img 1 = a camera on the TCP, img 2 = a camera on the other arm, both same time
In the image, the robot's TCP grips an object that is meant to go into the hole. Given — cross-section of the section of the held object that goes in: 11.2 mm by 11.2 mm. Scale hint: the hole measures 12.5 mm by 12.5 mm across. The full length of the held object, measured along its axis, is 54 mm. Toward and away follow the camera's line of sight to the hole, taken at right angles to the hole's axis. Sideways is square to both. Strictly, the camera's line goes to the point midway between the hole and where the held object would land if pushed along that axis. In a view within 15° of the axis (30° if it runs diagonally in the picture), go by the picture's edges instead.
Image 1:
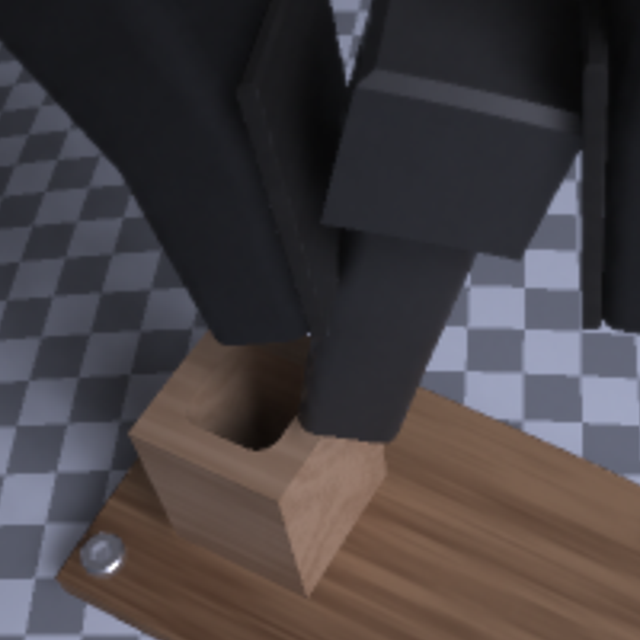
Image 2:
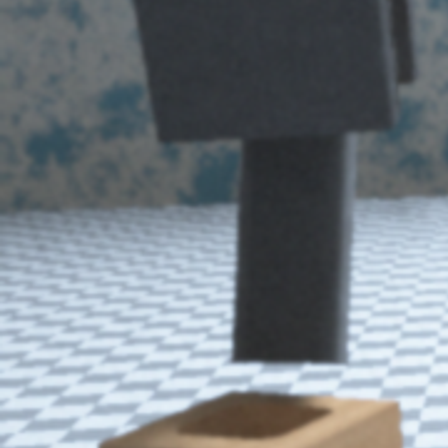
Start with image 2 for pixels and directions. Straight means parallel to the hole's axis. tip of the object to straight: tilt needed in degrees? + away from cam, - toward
+12.9°
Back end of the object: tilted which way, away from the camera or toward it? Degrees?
Away from the camera, 12.9°
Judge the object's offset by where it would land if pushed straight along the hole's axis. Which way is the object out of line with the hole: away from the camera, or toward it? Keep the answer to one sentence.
It is out of line away from the camera.
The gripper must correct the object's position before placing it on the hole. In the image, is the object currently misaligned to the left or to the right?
To the right
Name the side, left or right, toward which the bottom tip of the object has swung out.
left
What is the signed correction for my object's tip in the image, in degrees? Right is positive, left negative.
6.5°
